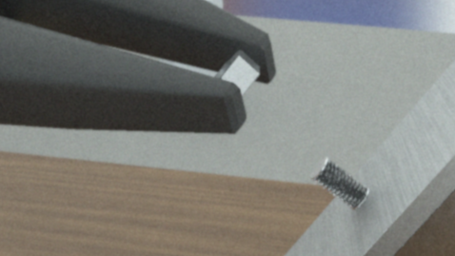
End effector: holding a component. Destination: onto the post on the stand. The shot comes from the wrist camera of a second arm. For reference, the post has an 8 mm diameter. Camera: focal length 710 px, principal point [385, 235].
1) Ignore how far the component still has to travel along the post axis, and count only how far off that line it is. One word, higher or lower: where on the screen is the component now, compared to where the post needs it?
higher
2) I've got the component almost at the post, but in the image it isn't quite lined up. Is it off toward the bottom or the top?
top
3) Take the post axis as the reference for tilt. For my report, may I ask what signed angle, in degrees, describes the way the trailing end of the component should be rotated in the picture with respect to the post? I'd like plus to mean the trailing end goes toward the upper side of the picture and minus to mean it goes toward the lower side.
-4°
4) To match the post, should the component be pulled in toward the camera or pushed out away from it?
Pushed out
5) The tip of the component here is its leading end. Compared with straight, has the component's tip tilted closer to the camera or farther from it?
Farther from the camera.
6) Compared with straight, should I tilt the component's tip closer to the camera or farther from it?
Closer to the camera.
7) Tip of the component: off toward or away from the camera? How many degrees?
Away, 3°
